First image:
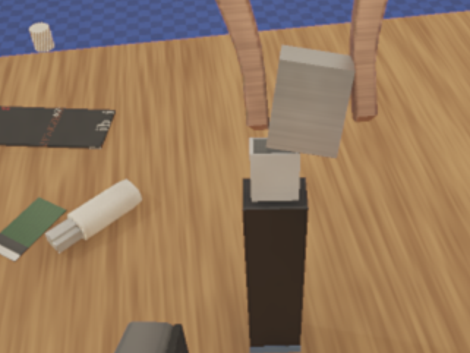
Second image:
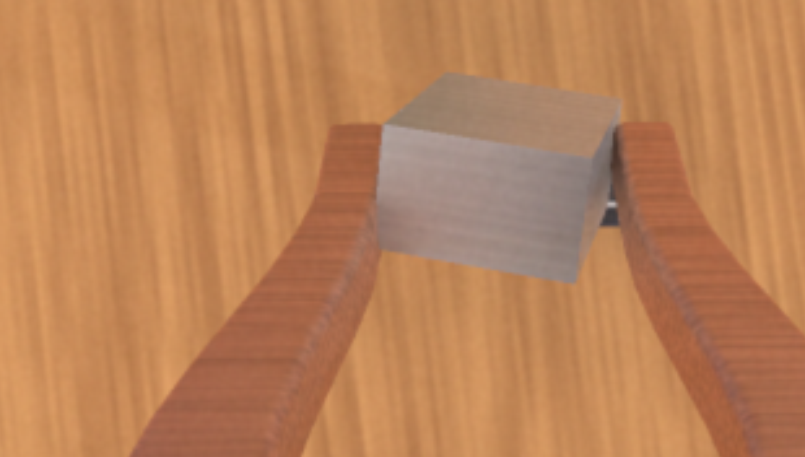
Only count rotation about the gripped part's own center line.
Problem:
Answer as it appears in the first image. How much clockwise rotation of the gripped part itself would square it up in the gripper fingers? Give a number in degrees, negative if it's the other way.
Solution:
-7
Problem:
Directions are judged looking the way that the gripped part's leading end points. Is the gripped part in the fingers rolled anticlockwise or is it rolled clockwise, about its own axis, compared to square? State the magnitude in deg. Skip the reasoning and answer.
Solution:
clockwise, 7°
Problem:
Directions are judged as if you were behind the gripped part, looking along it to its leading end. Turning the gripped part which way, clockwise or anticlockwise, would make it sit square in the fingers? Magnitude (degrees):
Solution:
anticlockwise, 7°
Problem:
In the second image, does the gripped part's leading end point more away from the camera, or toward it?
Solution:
away
